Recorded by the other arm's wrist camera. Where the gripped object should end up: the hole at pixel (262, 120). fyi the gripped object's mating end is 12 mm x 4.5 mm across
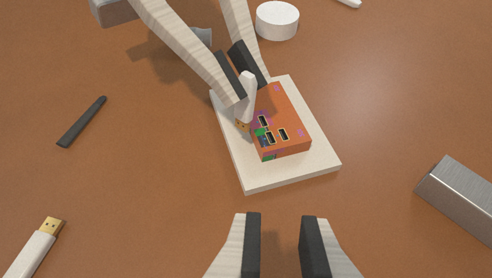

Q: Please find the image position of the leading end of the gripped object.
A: x=241, y=128

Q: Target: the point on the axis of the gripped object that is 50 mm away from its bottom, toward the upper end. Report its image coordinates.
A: x=247, y=77

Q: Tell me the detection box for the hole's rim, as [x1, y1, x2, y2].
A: [257, 115, 268, 126]

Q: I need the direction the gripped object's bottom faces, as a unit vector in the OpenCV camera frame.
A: [-0.09, 0.68, 0.73]

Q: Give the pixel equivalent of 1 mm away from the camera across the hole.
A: 0.9

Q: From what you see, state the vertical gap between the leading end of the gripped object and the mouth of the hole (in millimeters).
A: 14 mm

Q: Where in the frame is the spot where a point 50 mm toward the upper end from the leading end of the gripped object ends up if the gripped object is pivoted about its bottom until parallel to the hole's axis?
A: x=243, y=82

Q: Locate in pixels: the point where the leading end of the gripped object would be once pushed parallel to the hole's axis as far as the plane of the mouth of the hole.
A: x=241, y=138

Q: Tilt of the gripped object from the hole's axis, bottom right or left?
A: left

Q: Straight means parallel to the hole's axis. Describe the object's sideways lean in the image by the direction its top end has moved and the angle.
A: Right, 3°

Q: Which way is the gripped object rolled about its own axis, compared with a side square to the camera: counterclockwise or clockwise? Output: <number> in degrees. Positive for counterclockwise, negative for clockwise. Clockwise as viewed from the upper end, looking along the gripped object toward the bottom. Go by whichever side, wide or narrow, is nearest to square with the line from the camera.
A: -35

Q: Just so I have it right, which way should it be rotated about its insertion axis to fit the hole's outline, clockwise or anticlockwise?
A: Clockwise

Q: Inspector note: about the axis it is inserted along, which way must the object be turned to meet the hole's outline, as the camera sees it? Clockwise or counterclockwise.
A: clockwise

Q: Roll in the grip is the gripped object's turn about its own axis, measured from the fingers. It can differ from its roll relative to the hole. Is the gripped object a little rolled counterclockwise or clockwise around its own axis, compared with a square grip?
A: counterclockwise

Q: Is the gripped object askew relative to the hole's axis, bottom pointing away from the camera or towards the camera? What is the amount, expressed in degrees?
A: towards, 6°

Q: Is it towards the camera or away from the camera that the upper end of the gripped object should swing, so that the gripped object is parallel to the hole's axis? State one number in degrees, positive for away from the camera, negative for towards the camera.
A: -6

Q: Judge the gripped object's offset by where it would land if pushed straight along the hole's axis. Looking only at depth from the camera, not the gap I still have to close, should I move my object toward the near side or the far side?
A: Toward the far side.

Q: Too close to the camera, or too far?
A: Too close.
